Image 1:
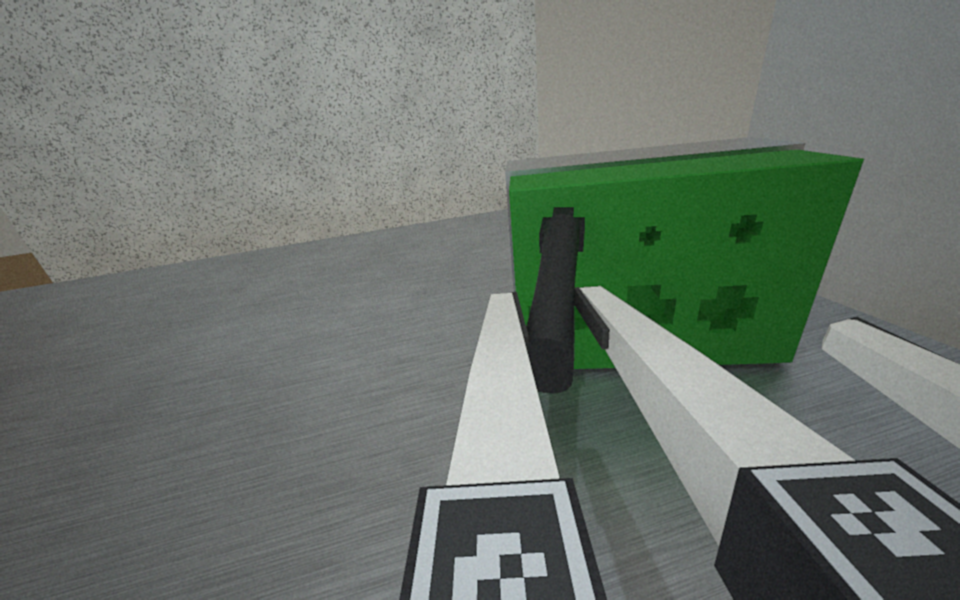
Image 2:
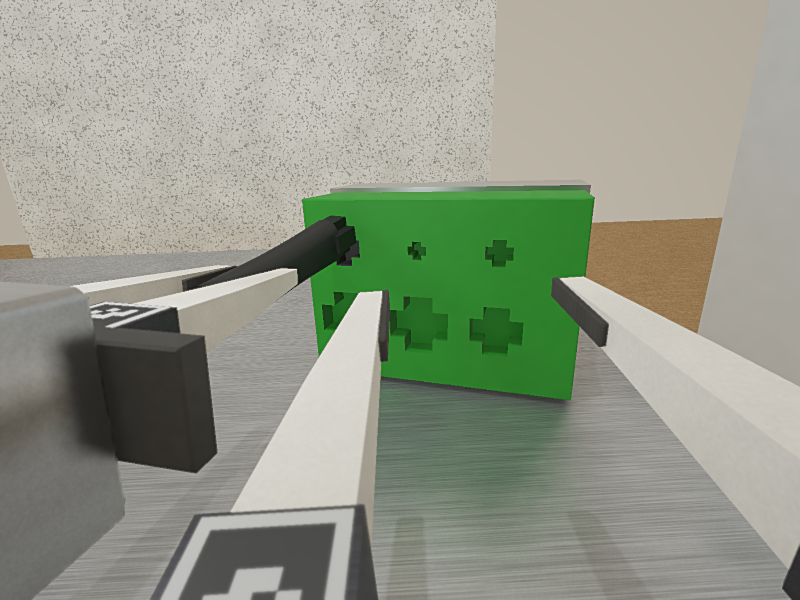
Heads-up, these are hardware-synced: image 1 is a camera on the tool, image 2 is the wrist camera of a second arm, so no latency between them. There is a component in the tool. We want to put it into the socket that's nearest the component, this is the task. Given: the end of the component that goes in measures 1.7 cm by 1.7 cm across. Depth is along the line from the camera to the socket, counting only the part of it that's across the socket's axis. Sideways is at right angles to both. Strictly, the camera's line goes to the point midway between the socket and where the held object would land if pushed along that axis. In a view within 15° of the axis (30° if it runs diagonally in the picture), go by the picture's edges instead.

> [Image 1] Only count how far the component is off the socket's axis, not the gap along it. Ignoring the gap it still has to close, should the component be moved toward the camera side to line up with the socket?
No
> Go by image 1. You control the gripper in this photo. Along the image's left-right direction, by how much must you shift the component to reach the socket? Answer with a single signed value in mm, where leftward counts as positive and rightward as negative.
+4 mm
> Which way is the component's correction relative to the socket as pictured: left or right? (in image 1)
Left
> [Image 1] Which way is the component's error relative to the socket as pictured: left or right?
Right
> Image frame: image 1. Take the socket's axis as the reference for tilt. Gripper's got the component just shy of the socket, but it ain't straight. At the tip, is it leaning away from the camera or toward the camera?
Toward
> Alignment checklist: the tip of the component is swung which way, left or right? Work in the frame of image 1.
right
